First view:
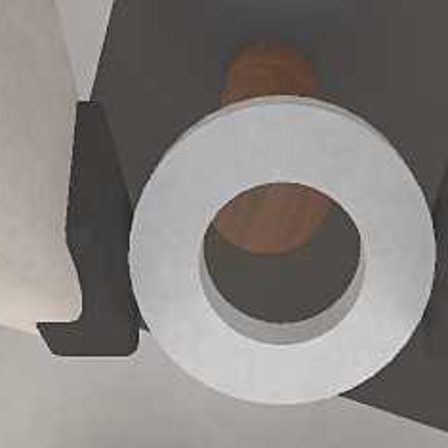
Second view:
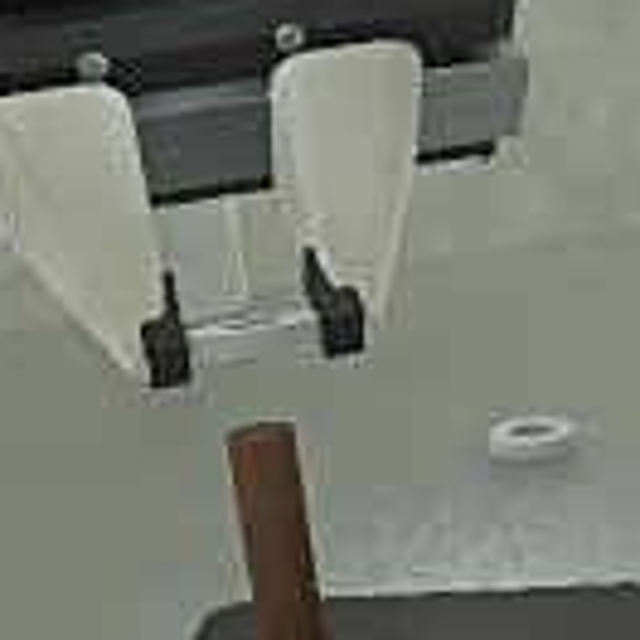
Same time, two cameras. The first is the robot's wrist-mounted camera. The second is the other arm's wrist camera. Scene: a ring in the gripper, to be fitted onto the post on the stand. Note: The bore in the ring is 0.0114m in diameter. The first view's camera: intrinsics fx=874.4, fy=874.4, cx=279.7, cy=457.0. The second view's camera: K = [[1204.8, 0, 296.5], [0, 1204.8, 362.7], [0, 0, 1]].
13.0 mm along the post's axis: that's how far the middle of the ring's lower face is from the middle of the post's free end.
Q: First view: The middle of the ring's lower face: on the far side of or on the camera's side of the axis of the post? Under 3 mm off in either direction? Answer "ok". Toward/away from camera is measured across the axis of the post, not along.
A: ok

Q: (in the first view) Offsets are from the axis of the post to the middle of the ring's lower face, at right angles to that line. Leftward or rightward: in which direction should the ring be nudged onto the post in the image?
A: Leftward

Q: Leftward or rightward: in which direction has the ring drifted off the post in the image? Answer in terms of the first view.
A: Rightward

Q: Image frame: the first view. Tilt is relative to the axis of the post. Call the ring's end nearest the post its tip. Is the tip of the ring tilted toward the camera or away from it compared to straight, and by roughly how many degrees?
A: Away from the camera, 5°

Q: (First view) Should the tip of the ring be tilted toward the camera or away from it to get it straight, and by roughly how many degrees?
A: Toward the camera, 5°

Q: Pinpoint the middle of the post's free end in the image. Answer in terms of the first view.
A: [266, 192]

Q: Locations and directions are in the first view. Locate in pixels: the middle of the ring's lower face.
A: [282, 249]

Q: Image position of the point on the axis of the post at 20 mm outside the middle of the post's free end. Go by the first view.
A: [261, 289]

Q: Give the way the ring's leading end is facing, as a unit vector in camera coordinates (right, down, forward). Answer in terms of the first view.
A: [0.00, -0.50, 0.87]

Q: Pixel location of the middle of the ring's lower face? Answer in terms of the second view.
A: [255, 350]

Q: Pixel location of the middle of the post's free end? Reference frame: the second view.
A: [259, 432]

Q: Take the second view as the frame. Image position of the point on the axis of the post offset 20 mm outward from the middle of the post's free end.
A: [240, 308]

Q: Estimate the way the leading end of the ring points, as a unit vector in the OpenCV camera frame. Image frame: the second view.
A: [0.15, 0.98, 0.13]

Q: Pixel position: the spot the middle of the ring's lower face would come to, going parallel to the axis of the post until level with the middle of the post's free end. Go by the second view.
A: [268, 430]

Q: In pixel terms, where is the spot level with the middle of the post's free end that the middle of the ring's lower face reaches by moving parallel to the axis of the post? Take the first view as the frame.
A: [282, 191]
